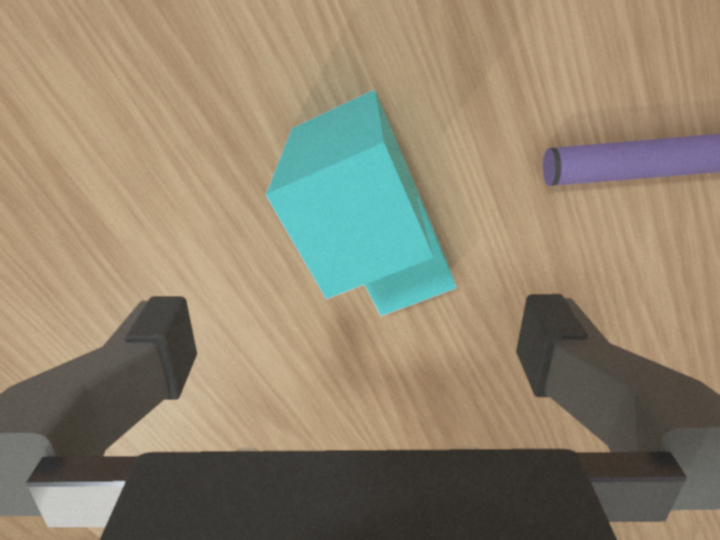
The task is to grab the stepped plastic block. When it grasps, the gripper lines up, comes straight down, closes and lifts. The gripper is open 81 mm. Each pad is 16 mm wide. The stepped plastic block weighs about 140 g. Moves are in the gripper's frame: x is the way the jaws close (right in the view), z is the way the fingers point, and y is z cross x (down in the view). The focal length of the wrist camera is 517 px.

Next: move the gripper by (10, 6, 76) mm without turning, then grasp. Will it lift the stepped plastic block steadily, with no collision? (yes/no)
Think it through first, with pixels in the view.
Open fingertips: (277, 219) and (489, 218)
Their height above the table: 41 mm
Way in: clear.
The fingers overlap it by 34 mm from their tips.
Width at the pads: 43 mm
Once gripped, the pads press on it about 10° from head-on.
Weight: about 140 g
Center of mass: (364, 200), 4 mm horizontally from the middle of where it's gripped
The pads can hold that.
Answer: yes
